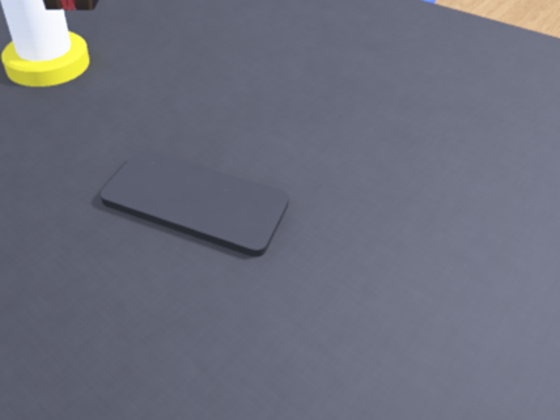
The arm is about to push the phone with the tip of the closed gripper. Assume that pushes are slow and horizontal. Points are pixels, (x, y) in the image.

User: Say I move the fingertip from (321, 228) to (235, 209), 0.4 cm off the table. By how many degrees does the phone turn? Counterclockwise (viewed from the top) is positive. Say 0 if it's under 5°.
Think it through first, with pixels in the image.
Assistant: In the image, it goes mostly left.
The center of mass is at (193, 198).
The push's line passes through the center of mass.
Pushing left, through the center of mass, slides it with almost no turn.
Answer: 0
